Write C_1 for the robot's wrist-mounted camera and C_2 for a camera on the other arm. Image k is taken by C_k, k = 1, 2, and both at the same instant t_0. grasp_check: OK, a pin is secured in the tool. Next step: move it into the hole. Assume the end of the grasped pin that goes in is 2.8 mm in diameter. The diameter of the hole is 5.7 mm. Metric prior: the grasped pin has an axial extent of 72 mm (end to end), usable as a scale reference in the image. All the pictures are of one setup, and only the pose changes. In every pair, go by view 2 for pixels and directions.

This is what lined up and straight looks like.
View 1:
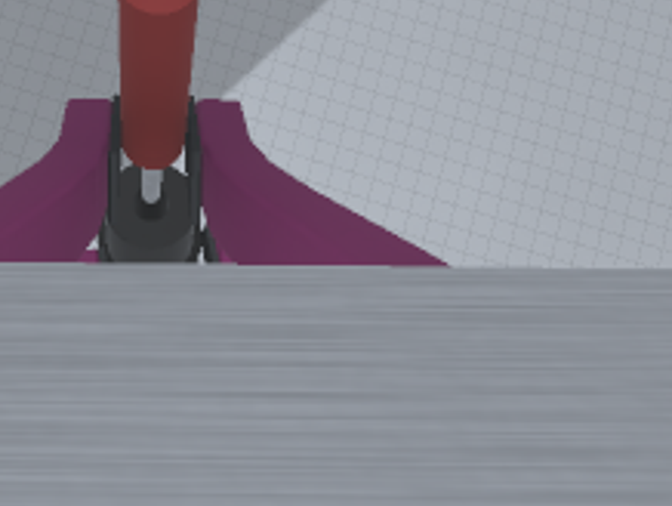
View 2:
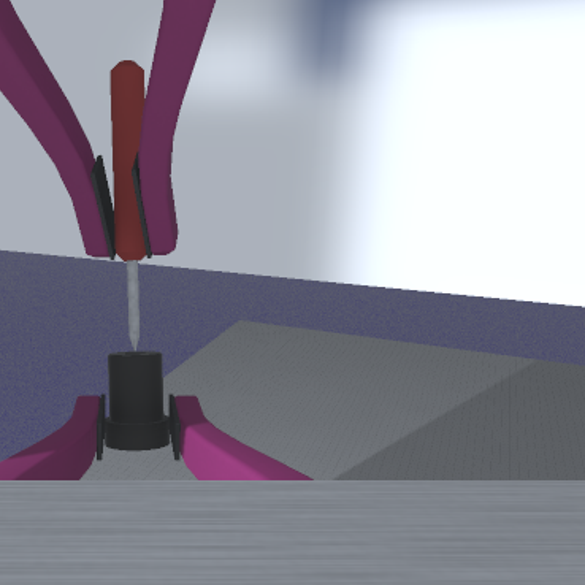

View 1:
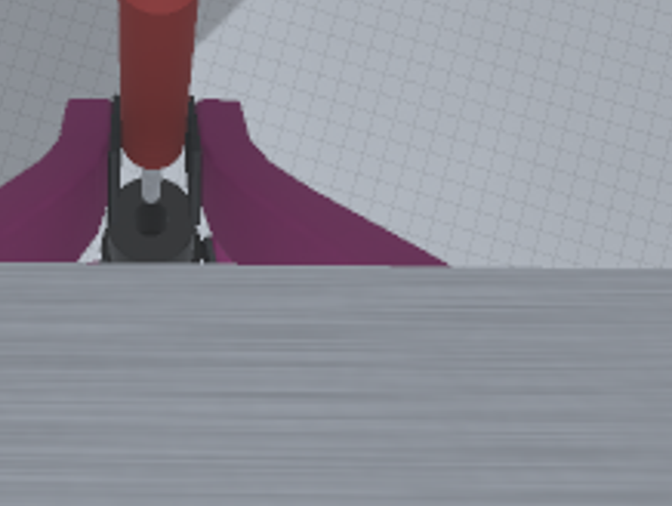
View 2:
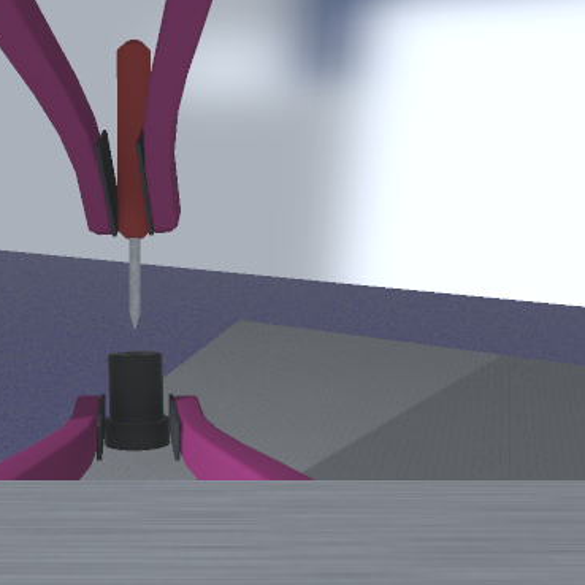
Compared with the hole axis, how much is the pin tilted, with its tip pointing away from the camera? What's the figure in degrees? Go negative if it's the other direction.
-2

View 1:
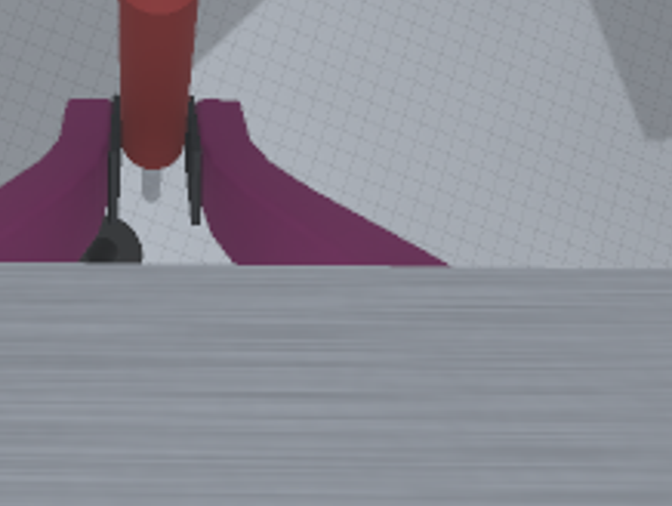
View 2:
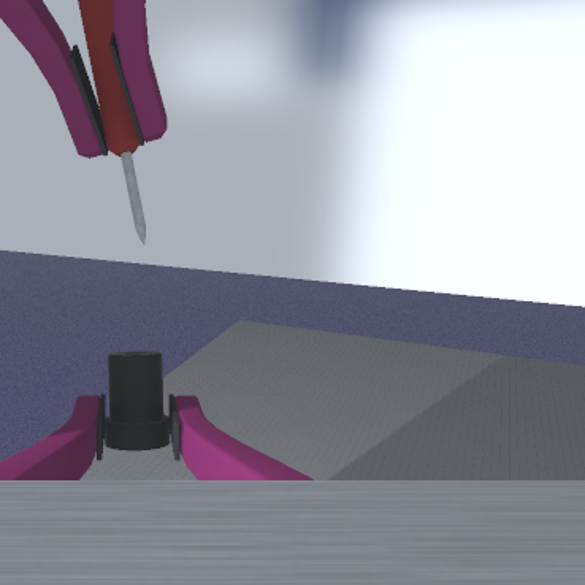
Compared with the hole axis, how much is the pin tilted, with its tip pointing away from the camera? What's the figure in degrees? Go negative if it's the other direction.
-3
